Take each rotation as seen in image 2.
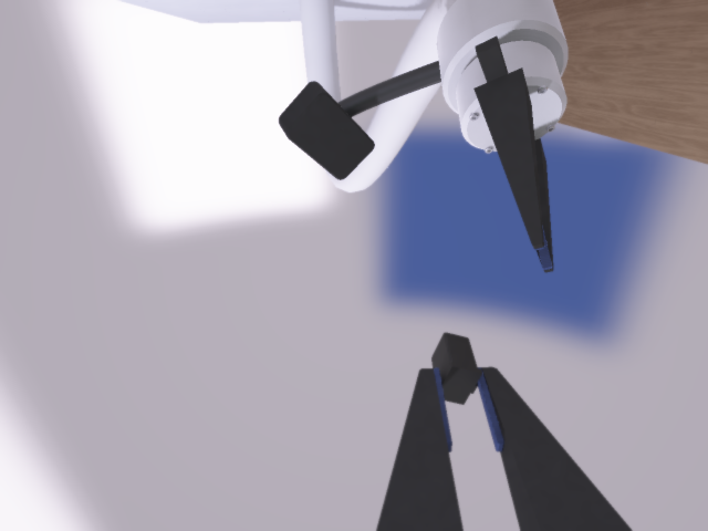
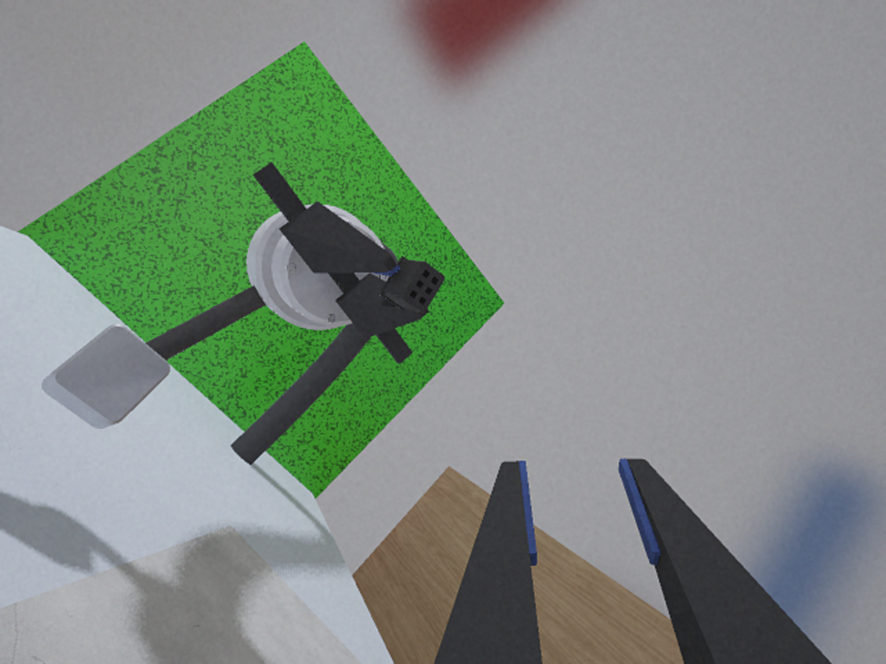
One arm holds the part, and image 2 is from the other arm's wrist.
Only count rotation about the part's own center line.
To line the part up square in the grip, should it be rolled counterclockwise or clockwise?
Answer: Clockwise

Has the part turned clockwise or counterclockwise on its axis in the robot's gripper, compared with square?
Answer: Counterclockwise
